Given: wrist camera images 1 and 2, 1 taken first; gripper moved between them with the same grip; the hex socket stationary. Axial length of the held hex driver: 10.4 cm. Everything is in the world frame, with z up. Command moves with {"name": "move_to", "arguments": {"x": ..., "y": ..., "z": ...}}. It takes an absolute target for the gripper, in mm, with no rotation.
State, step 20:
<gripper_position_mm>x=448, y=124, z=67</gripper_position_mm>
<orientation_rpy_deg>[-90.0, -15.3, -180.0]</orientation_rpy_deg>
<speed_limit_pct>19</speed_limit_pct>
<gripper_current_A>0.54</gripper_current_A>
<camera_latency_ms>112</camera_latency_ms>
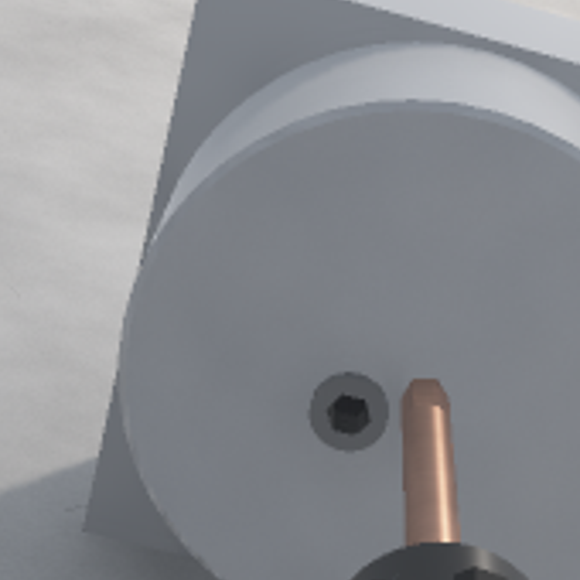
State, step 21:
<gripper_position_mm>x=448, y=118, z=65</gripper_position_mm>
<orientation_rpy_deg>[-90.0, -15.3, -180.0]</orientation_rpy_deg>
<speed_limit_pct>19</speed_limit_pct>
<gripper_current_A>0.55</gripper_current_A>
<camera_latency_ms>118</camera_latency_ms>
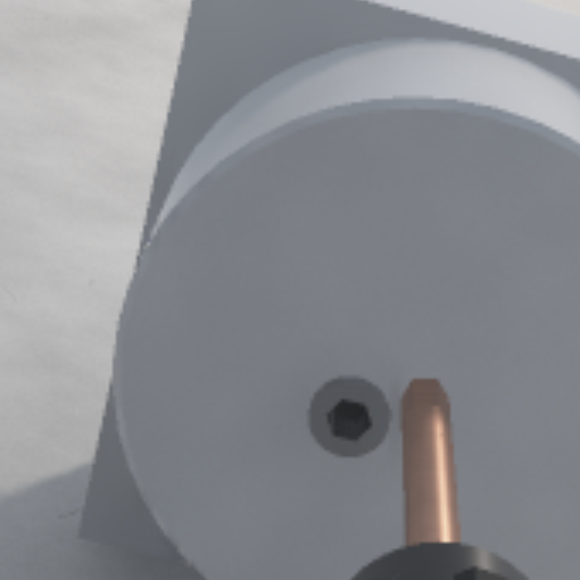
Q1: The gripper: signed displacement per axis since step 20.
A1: x=0, y=-6, z=-2
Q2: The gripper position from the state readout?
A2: x=448, y=118, z=65
